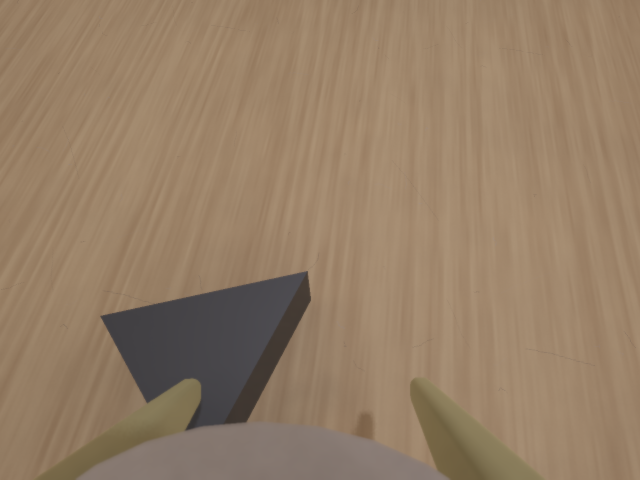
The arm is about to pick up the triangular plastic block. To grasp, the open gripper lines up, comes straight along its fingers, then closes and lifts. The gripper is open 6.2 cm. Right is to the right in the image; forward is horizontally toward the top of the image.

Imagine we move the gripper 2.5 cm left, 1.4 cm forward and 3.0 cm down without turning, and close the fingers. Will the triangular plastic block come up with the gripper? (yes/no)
no

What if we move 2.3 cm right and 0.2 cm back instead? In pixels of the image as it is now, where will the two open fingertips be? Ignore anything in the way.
(279, 399) and (491, 398)

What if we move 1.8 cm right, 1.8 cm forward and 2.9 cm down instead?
(275, 348) and (437, 346)
